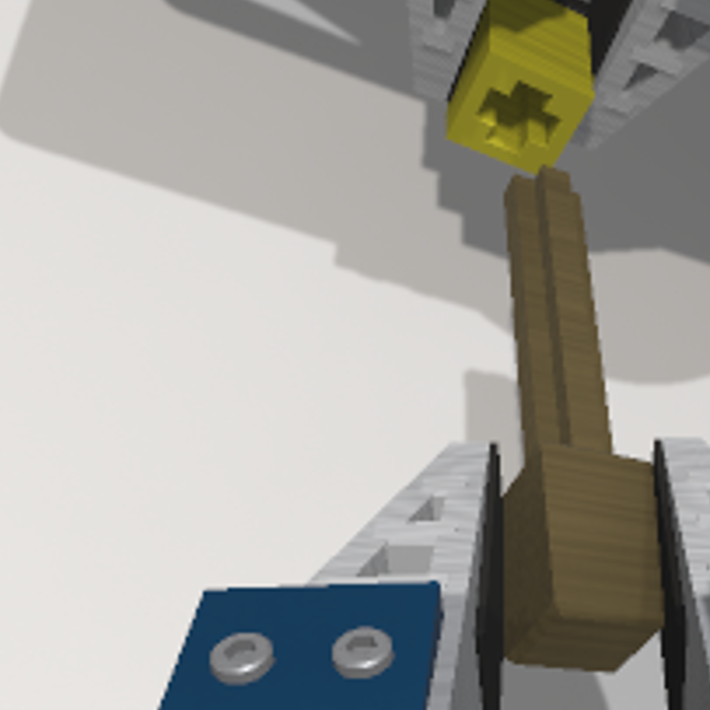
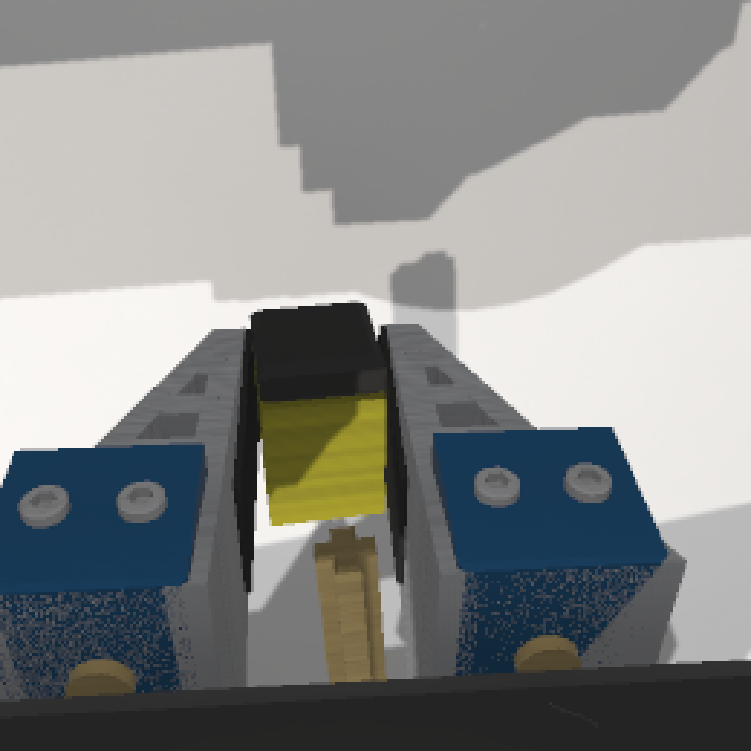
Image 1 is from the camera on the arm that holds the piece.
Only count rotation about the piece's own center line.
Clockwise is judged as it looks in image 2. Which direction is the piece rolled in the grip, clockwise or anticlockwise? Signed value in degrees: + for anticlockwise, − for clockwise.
+25

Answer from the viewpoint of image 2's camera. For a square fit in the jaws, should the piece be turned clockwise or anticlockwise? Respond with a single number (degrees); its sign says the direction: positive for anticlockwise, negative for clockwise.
-25

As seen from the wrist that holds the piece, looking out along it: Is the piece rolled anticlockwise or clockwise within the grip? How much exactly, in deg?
Clockwise, 25°

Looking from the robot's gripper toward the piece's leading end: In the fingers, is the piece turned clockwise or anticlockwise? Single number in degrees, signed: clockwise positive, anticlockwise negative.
+25
